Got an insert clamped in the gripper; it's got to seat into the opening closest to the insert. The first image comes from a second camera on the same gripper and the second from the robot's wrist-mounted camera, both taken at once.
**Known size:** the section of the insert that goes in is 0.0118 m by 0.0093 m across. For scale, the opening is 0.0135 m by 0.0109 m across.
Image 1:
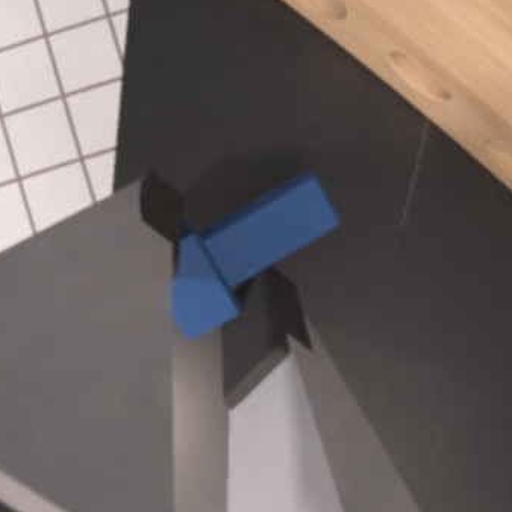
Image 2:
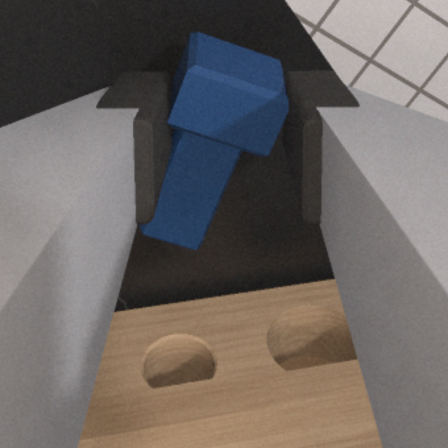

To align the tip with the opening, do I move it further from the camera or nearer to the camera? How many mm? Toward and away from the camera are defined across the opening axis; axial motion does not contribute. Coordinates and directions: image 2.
Nearer, 3.4 mm
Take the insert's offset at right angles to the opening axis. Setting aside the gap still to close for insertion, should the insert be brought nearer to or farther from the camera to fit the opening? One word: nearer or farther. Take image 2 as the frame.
nearer
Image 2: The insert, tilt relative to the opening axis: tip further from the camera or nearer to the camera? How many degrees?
Nearer, 2.4°
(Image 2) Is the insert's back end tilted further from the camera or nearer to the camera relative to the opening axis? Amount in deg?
Further, 2.4°
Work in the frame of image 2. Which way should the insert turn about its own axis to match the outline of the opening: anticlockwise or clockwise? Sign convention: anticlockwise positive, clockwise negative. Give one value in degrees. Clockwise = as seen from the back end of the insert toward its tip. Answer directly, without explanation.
11.6
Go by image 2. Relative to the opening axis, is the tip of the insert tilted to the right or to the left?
Left
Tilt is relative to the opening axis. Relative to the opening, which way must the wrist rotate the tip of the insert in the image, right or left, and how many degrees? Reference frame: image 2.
Right, 21.2 degrees
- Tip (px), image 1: [325, 196]
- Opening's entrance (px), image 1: [419, 77]
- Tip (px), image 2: [169, 233]
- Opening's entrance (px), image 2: [178, 363]
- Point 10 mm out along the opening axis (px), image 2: [177, 324]
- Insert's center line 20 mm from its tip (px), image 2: [208, 139]
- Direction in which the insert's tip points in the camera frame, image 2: [-0.35, 0.87, 0.35]
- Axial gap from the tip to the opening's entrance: 28.1 mm
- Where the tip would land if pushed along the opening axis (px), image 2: [175, 349]
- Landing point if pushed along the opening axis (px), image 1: [414, 80]
